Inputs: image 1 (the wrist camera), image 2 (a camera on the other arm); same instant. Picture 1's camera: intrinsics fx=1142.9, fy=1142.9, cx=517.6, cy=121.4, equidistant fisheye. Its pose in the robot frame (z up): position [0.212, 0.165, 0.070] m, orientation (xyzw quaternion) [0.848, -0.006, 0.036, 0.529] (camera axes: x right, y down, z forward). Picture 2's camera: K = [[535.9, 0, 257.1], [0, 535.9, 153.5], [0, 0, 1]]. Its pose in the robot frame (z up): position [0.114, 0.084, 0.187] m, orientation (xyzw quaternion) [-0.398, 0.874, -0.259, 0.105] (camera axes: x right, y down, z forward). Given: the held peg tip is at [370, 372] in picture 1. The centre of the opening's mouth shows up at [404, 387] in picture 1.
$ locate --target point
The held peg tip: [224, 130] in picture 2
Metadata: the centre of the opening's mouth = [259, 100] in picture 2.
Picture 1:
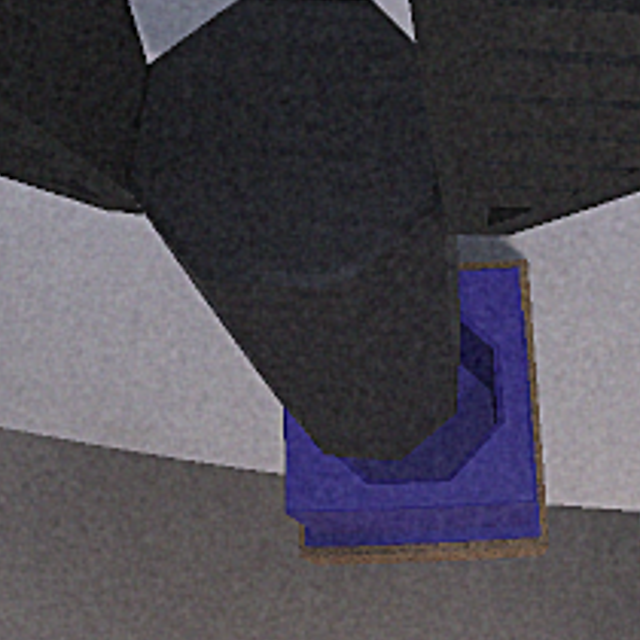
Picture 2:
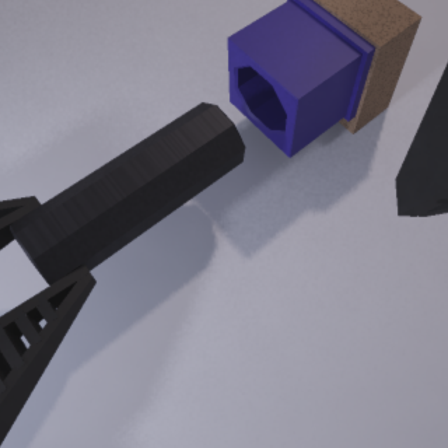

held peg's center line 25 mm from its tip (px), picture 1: [351, 319]
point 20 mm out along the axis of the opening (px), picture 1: [394, 353]
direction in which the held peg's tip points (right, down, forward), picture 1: [-0.04, 0.44, 0.90]
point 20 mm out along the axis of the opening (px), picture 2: [217, 129]
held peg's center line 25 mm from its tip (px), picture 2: [165, 170]
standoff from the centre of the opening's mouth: 19.2 mm
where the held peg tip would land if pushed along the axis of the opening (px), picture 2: [265, 102]
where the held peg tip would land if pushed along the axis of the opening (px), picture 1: [382, 403]
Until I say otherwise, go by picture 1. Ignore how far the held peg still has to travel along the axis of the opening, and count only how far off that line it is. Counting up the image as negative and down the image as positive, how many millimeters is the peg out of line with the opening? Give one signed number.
+2.4 mm
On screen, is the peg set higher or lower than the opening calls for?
lower
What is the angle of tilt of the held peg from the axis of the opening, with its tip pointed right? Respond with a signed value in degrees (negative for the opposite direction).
-1
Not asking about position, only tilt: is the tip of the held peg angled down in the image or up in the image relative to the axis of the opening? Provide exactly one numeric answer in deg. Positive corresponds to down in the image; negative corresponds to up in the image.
0
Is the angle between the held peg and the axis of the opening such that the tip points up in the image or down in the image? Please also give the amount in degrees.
0 degrees
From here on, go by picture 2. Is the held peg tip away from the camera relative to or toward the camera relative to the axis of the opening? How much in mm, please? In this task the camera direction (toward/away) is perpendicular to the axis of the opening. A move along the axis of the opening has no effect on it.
3.5 mm toward
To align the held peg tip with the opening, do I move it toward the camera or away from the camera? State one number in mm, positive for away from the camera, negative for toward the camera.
3.5
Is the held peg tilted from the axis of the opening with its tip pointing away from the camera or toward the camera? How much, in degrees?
0 degrees
